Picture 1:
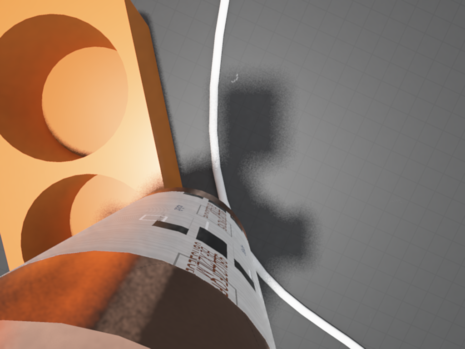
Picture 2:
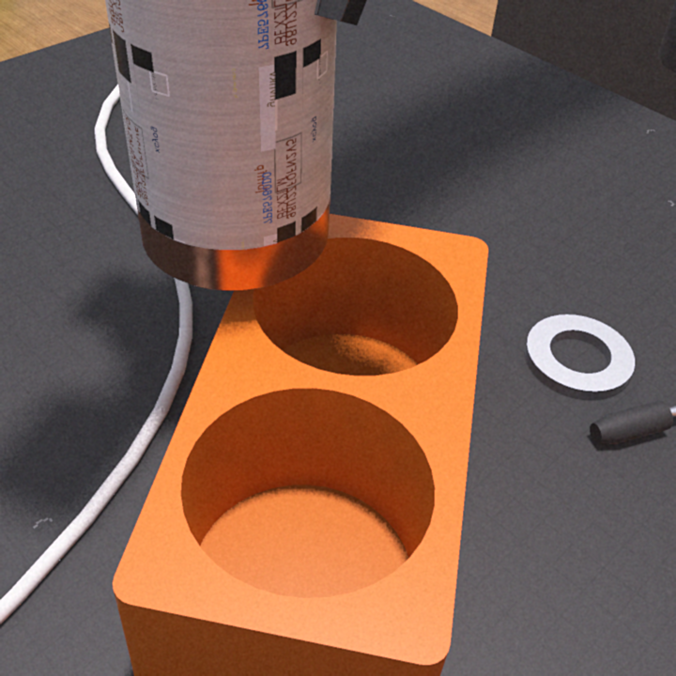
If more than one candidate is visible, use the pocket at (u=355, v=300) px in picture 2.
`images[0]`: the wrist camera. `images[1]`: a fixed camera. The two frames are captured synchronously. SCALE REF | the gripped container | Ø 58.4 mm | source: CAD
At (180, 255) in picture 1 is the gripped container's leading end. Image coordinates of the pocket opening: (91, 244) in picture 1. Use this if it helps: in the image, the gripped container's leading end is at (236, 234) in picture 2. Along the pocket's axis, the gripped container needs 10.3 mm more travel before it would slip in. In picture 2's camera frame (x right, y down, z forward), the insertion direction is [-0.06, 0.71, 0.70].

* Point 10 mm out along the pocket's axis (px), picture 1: (81, 250)
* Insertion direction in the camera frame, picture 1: [0.00, -0.07, 1.00]
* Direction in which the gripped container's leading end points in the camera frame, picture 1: [-0.02, -0.07, 1.00]
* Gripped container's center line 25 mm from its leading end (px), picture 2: (232, 166)
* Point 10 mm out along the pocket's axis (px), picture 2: (358, 276)
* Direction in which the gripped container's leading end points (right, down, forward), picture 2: [-0.04, 0.72, 0.69]
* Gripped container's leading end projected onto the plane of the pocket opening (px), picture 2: (236, 259)
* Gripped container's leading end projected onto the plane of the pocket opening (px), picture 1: (184, 248)

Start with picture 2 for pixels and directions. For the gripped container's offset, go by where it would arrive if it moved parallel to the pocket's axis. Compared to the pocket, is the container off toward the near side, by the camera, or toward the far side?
Toward the far side, 18 mm.

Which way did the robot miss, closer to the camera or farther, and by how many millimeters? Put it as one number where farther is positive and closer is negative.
+18 mm

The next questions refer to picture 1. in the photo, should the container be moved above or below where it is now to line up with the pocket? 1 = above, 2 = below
1

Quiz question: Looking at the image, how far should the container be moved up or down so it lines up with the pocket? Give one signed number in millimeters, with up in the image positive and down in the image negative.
+2 mm
